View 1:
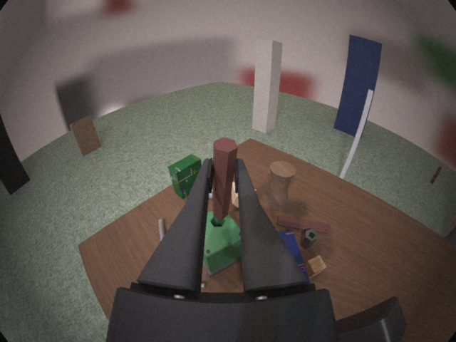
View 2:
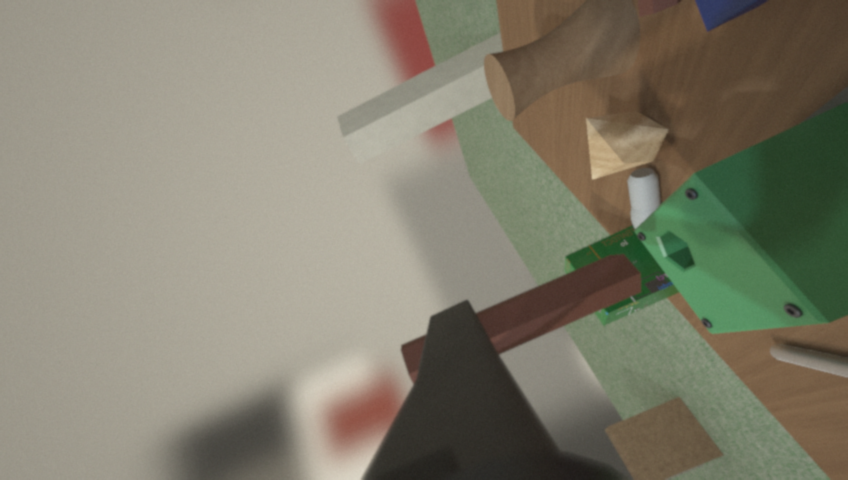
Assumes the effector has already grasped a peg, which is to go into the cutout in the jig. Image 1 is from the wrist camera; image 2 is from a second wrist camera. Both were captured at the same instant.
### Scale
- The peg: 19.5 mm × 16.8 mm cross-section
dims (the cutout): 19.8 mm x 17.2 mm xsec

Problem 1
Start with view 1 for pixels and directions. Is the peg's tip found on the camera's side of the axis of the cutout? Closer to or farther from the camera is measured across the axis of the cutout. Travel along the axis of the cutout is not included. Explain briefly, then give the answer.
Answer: View 1: tip at (220, 212), cutout at (217, 221)
View 2: tip at (624, 272), cutout at (674, 250)
Let g be the gap along the axis, d the offset away from view 1's camera, and s the offset to the right in view 1
s ≈ 3.4 mm
In view 1 it looks 9.5 mm out along the axis: 0.58 g + 0.81 d - 0.01 s = 9.5
In view 2 it looks 19.7 mm out along the axis: 0.88 g + 0.44 d - 0.19 s = 19.7
Solving: g = 26.8 mm, d = -7.5 mm
Answer: yes
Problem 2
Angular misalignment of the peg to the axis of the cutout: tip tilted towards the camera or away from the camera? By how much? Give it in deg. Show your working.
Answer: Tip at (220, 212)
50 mm back along its center line: (222, 186)
If it were straight, that would be at (218, 181)
The difference has a component of 4.6 px towards the camera
At about 0.69 px/mm, that's 4.6 / 0.69 = 6.7 mm
Its rear end leans asin(6.7 / 50) = 8° that way, so its tip points away from the camera
Answer: 8 degrees away
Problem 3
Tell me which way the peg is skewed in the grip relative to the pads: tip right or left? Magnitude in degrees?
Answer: 5 degrees left
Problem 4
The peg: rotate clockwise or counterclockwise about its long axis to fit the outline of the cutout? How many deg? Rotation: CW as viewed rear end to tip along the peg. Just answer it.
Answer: 18 degrees counterclockwise
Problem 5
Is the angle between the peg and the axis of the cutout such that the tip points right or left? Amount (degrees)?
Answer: 4 degrees left
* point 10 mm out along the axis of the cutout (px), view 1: (217, 216)
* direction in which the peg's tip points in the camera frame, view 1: [-0.08, 0.70, 0.71]
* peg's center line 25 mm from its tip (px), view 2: (573, 295)
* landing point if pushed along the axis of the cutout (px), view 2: (684, 245)
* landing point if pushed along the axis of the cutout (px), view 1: (220, 225)
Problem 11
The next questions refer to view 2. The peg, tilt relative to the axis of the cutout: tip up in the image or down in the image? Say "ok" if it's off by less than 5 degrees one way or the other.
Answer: ok
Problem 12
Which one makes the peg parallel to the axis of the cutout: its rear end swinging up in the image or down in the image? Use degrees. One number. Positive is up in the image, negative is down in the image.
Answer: -1
